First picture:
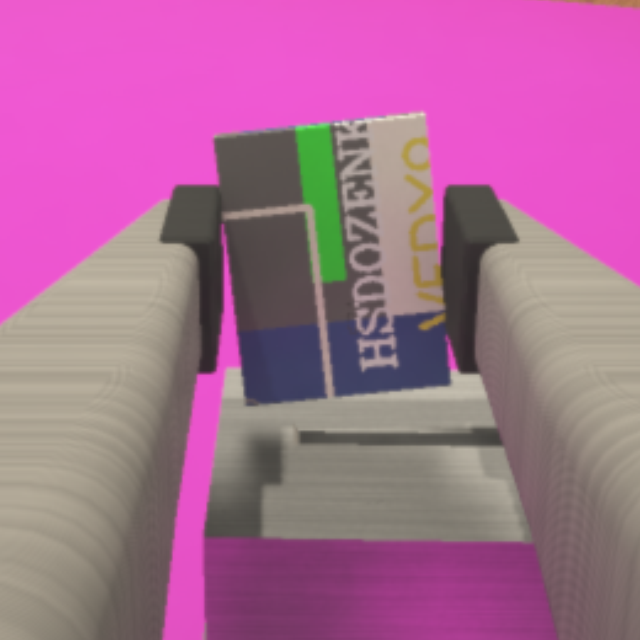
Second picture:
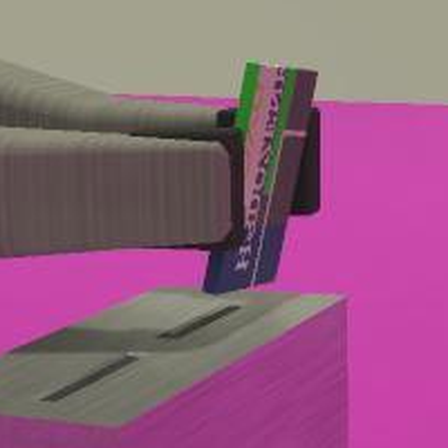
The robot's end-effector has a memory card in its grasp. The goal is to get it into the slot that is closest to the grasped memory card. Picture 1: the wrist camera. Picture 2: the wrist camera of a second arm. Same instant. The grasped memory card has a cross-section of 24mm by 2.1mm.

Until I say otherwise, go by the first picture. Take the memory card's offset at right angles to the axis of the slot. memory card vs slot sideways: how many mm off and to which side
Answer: 6.8 mm, left

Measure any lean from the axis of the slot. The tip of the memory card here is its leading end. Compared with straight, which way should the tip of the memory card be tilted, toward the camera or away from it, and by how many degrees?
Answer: Away from the camera, 9.9°

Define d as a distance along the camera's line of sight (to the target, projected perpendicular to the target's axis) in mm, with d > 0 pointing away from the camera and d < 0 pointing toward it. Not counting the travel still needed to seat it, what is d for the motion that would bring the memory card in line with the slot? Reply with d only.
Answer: -2.3

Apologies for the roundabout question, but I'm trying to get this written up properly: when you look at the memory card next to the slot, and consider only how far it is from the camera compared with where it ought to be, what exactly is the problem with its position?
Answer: It's too far from the camera

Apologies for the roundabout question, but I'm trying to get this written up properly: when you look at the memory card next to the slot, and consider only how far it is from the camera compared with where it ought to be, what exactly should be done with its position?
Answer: Move it closer to the camera

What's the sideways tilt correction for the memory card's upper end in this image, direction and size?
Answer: Right, 7.5°

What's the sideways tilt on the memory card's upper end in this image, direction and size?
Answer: Left, 7.5°
